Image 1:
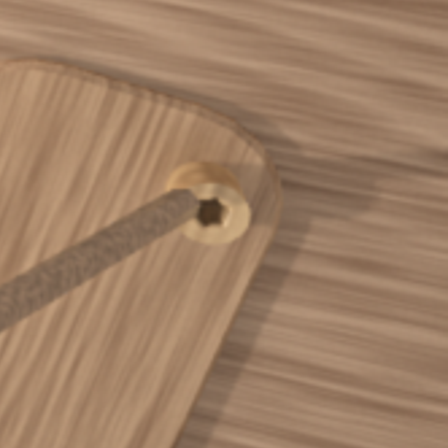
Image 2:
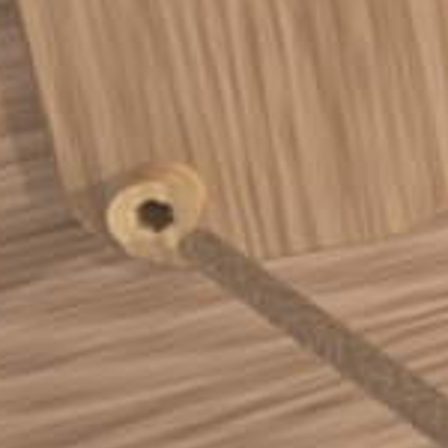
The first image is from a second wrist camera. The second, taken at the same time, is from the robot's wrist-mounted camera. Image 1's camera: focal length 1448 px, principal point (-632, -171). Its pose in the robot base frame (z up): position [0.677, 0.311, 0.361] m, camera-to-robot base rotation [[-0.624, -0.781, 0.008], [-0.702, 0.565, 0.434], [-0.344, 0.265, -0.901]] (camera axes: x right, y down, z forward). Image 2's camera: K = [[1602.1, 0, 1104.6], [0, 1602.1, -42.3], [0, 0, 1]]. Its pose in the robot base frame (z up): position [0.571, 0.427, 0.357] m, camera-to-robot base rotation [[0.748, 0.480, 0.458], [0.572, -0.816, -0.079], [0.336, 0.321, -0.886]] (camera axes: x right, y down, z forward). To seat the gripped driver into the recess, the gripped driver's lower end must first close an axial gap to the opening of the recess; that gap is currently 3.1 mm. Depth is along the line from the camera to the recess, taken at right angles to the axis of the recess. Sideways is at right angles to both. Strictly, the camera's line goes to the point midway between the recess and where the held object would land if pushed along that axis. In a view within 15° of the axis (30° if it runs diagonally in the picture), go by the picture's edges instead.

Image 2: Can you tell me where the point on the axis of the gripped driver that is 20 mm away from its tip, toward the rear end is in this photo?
(291, 312)

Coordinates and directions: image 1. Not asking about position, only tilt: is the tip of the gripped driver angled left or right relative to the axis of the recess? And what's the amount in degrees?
26 deg right

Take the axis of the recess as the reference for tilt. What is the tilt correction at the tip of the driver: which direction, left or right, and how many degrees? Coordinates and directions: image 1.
Left, 26°

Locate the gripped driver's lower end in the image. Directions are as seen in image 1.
(185, 202)

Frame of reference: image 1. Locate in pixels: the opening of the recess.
(211, 213)

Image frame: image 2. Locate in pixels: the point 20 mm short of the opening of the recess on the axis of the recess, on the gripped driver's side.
(109, 323)

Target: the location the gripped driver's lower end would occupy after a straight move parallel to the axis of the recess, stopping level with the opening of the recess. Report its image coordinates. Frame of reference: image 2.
(199, 227)

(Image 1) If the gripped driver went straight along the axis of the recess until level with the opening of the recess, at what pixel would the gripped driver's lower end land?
(180, 188)

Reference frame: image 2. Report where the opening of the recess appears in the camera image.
(152, 217)

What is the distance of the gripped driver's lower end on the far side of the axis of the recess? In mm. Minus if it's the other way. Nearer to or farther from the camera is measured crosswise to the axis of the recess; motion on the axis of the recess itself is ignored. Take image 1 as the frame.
-3.7

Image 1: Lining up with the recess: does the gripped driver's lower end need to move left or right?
right

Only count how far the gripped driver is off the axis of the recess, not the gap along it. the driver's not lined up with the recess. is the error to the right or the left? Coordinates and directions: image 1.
to the left

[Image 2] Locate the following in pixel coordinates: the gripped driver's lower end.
(194, 242)

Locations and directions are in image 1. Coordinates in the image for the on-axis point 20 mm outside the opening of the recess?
(246, 314)

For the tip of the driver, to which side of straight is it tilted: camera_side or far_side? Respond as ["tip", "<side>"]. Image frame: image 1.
["tip", "far_side"]
